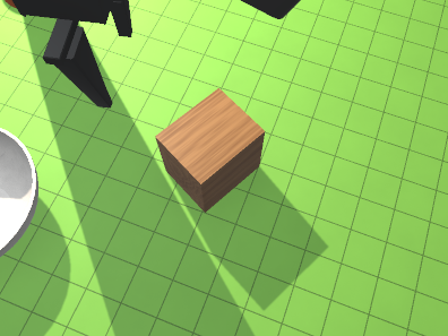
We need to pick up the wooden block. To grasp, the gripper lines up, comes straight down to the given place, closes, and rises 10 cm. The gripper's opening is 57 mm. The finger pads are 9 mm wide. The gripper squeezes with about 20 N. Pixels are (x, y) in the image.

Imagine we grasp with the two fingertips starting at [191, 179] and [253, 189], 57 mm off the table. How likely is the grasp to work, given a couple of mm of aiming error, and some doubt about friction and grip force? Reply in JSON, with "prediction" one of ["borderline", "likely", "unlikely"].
{"prediction": "unlikely"}
